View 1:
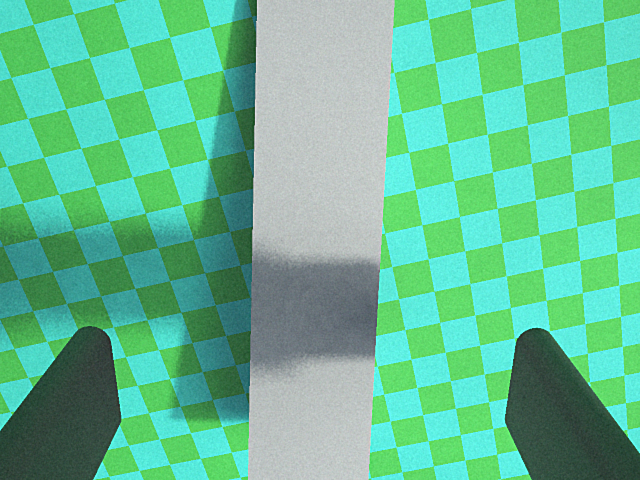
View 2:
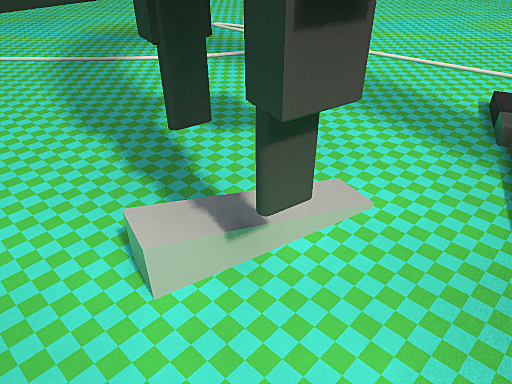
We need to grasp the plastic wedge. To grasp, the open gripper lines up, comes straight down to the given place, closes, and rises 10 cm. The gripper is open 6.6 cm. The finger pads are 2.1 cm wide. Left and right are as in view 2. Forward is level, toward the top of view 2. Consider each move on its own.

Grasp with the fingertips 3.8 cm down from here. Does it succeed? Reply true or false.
true

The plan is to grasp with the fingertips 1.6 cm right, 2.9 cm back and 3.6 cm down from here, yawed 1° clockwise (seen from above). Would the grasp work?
No

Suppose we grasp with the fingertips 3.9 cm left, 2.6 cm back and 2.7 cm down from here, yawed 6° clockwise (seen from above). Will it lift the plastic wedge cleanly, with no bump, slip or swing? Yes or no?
Yes

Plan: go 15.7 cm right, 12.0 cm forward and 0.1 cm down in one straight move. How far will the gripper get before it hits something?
All the way

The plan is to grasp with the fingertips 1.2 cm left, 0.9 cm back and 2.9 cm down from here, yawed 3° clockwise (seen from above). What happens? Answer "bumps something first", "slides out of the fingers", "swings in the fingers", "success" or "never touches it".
success

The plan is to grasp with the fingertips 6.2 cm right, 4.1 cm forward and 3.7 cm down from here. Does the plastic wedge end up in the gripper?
No

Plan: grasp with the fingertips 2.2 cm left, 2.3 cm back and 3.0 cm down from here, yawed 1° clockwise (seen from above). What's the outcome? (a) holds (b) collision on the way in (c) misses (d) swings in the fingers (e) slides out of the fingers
a

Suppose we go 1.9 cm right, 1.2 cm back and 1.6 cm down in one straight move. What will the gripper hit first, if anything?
Nothing

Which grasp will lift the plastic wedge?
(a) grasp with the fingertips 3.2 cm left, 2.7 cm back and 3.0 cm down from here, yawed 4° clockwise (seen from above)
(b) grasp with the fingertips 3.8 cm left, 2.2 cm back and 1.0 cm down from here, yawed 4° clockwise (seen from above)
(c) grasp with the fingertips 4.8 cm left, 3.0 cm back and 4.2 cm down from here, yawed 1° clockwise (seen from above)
(a)

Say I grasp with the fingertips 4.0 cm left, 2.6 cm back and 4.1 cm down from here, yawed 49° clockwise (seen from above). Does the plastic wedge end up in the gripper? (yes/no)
no

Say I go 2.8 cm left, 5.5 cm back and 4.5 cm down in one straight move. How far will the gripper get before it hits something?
About 4.6 cm

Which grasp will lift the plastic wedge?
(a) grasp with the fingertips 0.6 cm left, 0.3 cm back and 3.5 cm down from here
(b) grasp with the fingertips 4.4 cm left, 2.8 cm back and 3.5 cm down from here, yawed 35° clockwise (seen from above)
(a)
